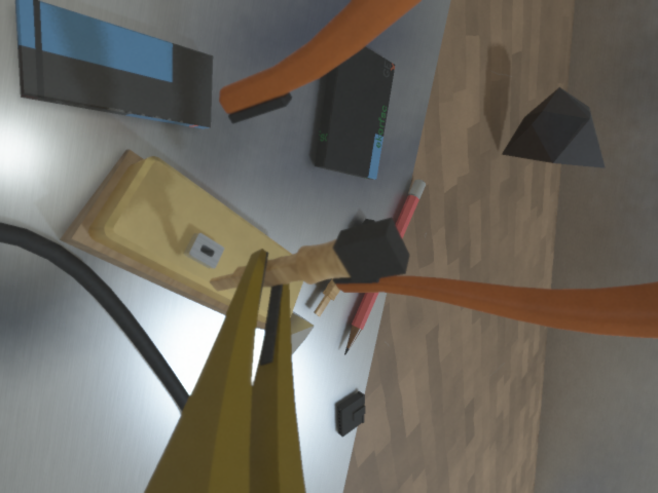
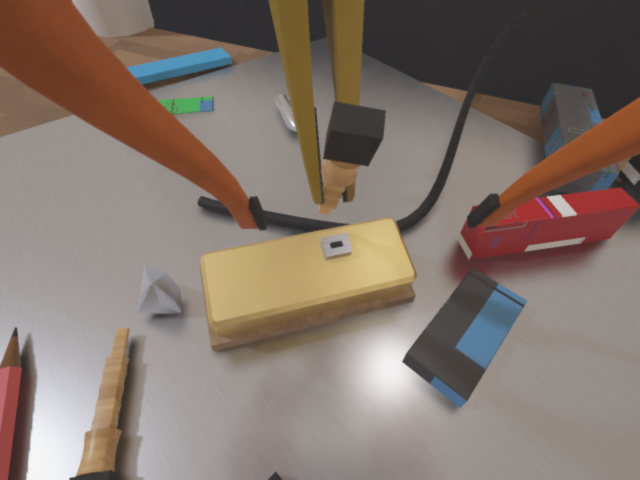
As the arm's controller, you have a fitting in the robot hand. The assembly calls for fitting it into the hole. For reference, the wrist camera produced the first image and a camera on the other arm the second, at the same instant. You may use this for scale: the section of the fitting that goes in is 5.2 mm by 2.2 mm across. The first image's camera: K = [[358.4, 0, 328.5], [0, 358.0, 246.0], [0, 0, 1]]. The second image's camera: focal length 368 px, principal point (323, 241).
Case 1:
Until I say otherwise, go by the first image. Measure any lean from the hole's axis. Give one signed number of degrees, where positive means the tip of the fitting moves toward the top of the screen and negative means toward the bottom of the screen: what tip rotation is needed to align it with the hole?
10.8
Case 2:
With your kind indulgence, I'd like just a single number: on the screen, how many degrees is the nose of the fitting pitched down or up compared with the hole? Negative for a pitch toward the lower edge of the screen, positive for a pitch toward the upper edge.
-10.8°
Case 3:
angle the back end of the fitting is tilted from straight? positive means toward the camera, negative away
-7.7°
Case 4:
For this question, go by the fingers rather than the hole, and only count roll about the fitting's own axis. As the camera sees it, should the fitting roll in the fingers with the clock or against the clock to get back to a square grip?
against the clock
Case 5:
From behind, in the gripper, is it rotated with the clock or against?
with
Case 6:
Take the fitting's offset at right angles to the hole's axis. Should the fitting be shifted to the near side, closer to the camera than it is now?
No
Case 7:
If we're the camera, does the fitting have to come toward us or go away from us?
away from us
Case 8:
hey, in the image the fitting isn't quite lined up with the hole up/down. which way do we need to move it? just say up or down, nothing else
up
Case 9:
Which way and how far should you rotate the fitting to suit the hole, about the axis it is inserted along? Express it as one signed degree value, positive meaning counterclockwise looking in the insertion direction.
+20.8°
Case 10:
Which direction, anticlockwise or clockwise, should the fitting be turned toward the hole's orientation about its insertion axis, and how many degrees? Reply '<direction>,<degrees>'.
anticlockwise,20.8
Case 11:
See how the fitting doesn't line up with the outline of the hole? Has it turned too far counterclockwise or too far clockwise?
clockwise
